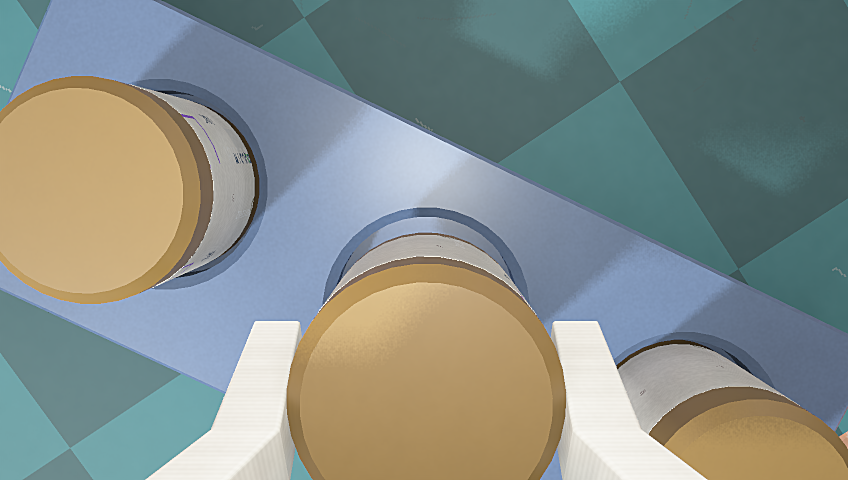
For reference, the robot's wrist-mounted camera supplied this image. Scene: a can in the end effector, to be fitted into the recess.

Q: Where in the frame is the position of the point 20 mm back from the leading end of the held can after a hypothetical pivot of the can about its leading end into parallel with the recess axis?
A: (426, 354)

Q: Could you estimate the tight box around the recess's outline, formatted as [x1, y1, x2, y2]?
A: [332, 217, 519, 401]

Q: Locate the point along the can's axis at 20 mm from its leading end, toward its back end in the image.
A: (426, 354)

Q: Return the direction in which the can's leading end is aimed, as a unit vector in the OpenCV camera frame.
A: [0.00, -0.10, 1.00]

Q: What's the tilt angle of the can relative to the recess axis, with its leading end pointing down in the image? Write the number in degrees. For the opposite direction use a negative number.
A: 0

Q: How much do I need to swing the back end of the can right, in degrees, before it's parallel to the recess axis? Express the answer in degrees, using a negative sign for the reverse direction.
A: 0

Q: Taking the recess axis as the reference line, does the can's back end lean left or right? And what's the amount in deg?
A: 0 degrees

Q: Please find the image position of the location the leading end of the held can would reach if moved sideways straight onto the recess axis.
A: (426, 325)

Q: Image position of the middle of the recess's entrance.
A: (426, 310)

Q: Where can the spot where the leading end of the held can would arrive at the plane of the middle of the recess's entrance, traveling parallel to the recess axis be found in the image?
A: (426, 312)

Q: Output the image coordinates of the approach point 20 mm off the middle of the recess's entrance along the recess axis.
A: (426, 332)
